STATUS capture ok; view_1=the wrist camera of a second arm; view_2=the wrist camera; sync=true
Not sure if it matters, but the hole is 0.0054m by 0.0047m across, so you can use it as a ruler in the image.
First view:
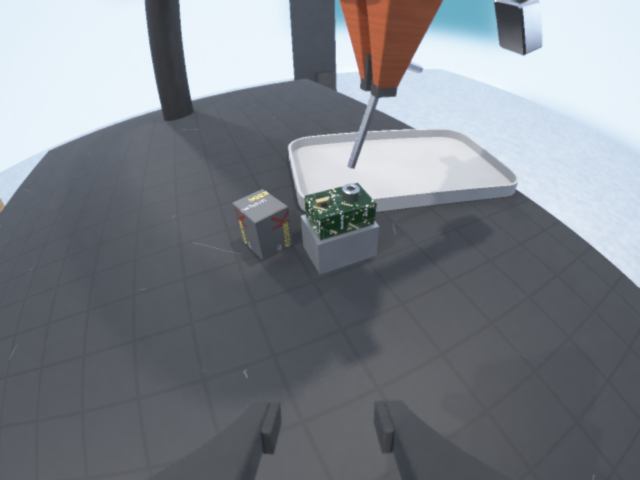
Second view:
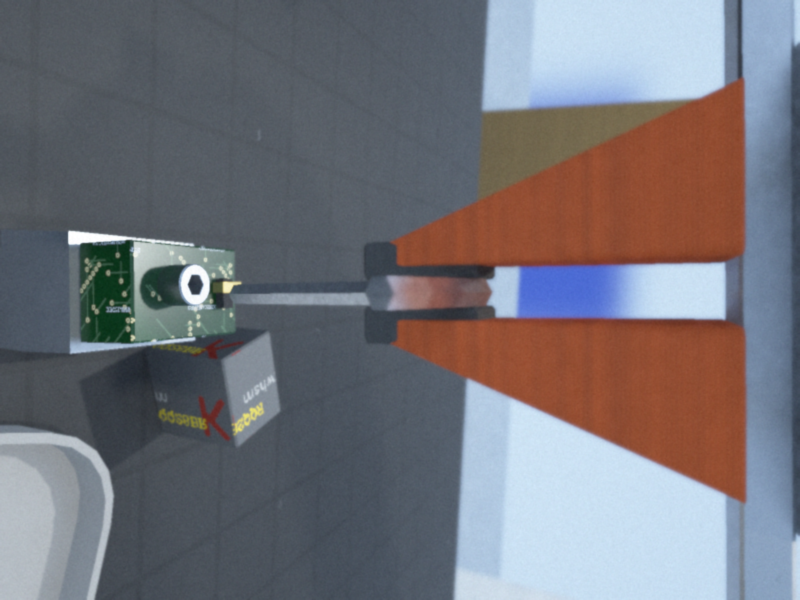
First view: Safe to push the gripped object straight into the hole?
Not yet. Tilt the gripped object's rear end 14° left and 9° toward the camera, pivoting on its leading end. Shift the gripped object 1 mm right and 2 mm toward the camera. Then guide it straight in.
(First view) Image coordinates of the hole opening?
(350,187)
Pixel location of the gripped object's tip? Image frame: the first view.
(350,167)
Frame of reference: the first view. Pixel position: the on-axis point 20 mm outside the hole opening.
(352,157)
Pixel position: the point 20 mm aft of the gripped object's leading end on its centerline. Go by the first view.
(362,133)
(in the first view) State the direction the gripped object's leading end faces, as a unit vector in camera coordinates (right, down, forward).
[-0.26, 0.77, 0.58]
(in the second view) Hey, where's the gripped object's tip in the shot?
(237,293)
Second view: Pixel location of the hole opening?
(195,284)
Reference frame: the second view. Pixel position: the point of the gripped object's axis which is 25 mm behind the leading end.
(311,293)
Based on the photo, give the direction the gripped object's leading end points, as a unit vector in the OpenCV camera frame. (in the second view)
[-0.77, 0.00, 0.64]
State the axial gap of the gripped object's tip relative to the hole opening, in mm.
12
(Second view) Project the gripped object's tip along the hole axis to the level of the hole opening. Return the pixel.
(194,294)
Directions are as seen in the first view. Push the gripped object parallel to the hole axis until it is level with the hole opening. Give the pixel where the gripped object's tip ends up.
(349,185)
